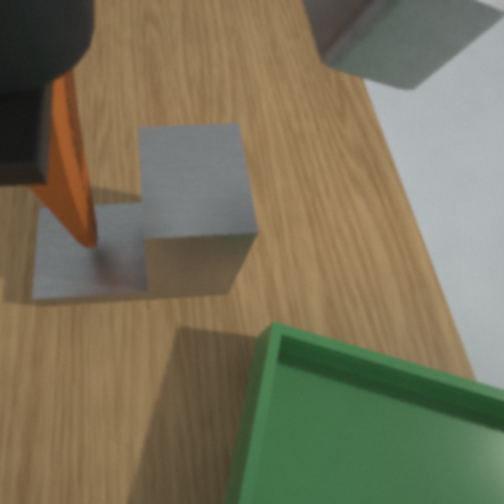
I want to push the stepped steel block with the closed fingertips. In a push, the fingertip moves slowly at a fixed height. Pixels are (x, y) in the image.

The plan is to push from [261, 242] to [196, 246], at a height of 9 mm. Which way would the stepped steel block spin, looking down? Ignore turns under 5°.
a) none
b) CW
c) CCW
a
